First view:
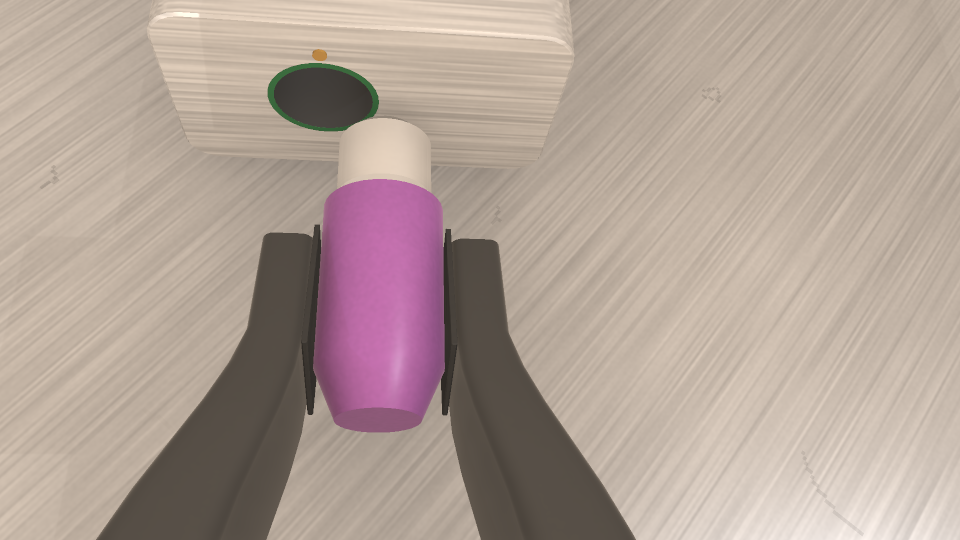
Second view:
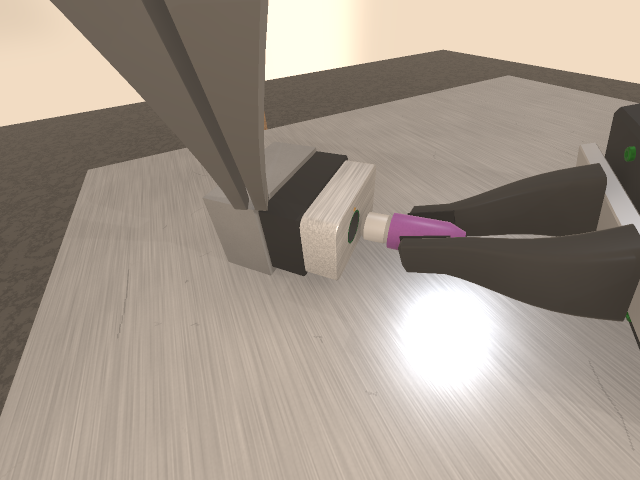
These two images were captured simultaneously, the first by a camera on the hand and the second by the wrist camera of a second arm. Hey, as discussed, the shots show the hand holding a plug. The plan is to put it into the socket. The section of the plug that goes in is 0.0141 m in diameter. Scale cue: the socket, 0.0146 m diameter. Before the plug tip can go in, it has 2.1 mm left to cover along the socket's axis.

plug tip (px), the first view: [385, 135]
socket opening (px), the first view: [323, 99]
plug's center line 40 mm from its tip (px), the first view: [379, 378]
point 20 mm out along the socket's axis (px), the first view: [315, 216]
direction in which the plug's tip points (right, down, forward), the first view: [-0.03, -0.89, 0.46]
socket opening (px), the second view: [353, 226]
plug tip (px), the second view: [363, 224]
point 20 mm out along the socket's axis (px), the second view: [396, 236]
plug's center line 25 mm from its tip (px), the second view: [414, 235]
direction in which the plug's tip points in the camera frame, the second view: [-0.91, -0.21, 0.36]
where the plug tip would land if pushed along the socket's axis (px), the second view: [359, 224]
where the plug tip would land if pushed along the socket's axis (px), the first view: [386, 124]

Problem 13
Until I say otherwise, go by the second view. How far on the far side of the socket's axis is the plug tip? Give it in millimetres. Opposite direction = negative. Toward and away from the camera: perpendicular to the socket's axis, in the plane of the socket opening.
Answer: 11

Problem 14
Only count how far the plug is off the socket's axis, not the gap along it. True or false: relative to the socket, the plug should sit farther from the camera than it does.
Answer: False

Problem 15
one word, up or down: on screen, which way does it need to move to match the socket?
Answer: down

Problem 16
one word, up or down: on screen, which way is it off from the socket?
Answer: up

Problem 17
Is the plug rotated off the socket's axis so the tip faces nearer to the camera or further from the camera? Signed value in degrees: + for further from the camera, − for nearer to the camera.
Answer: 1

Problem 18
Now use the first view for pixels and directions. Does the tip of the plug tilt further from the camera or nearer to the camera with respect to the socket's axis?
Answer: further

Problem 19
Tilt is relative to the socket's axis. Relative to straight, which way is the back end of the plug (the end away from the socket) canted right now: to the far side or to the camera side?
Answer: Camera side

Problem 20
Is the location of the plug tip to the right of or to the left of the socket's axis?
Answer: right

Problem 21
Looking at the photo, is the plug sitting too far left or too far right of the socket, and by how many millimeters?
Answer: Too far right, 10 mm
